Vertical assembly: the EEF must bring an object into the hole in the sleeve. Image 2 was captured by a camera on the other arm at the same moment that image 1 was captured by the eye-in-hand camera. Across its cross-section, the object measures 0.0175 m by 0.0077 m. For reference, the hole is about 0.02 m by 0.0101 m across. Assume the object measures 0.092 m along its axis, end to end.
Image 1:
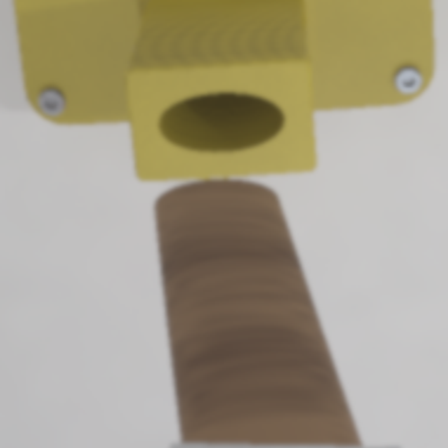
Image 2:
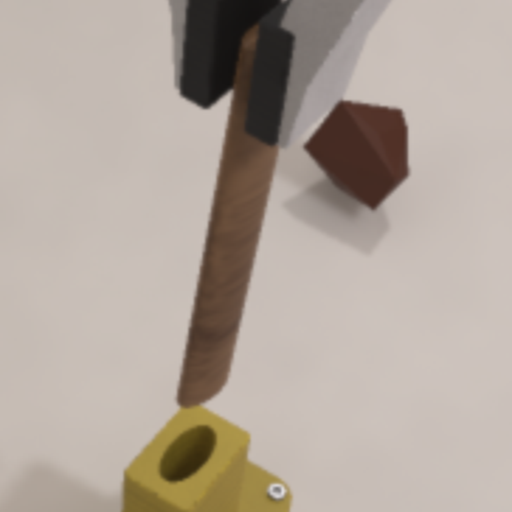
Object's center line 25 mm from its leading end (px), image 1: (234, 283)
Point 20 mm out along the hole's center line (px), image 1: (216, 172)
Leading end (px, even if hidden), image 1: (216, 201)
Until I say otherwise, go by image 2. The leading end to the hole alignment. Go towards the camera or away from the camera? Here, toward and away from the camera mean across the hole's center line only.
Away
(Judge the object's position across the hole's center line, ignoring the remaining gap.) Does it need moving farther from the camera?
Yes.
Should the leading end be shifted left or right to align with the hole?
Left
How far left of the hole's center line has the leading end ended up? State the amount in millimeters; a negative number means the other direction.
-1.5
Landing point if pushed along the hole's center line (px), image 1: (222, 133)
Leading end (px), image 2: (202, 389)
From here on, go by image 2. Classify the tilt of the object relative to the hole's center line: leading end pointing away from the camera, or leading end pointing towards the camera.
Towards
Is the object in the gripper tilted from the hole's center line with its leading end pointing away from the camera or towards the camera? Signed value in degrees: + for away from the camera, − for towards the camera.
-6.2
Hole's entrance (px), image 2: (188, 453)
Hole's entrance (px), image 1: (221, 122)
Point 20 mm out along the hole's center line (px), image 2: (194, 402)
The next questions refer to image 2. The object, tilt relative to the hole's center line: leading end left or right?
Left
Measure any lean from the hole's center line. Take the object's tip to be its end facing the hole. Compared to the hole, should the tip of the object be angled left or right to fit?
Right.
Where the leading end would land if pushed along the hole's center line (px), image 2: (194, 456)
